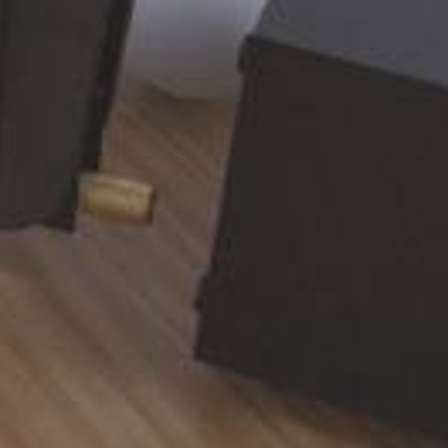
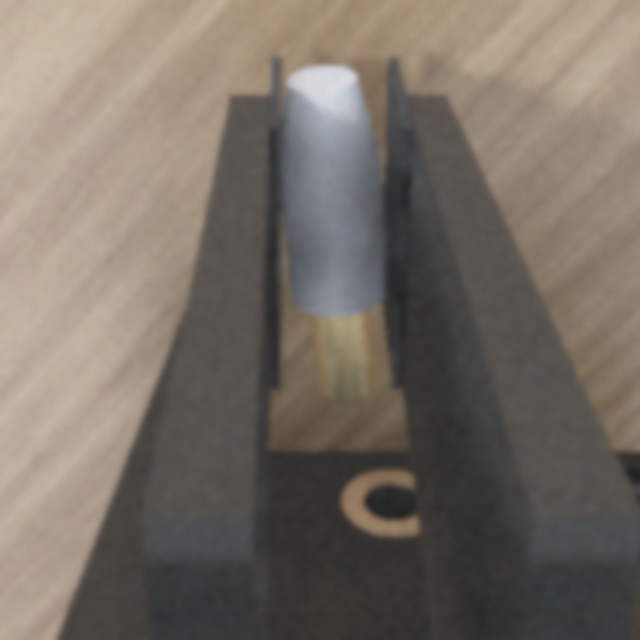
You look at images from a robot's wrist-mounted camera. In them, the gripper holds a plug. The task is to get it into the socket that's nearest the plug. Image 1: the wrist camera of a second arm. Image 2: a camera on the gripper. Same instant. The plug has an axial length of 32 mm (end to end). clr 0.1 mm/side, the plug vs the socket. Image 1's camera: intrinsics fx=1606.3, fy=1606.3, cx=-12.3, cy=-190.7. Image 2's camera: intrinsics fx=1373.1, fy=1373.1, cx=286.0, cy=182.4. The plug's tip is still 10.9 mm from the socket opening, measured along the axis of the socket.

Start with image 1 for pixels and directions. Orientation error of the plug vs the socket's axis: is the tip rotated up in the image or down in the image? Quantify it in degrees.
3° up

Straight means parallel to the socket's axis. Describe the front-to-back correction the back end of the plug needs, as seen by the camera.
Leaning away from the camera

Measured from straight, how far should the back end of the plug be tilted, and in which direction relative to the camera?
4°, away from the camera

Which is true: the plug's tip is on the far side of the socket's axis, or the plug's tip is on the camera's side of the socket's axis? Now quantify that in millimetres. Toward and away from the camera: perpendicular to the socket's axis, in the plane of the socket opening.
2 mm to the camera's side

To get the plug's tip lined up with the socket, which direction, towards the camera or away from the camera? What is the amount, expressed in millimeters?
2 mm away

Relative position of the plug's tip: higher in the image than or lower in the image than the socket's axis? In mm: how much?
5 mm lower

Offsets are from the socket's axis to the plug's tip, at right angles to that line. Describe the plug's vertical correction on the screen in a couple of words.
Move it up

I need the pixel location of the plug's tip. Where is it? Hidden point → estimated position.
(154, 209)

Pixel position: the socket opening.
(245, 197)

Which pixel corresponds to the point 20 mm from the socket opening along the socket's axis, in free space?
(101, 154)

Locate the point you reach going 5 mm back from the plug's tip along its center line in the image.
(117, 200)

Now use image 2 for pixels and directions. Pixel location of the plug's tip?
(348, 390)

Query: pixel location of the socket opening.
(392, 502)

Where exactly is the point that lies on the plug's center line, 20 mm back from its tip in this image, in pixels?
(332, 202)

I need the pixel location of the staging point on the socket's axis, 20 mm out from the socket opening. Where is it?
(400, 324)

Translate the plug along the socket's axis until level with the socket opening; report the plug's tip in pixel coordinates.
(346, 482)

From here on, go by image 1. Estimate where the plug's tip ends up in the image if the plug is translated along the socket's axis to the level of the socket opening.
(235, 233)

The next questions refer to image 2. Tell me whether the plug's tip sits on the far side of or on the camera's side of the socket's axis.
far side

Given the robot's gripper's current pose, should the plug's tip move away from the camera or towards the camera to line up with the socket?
towards

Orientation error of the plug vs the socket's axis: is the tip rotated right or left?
right

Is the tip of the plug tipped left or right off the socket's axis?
right
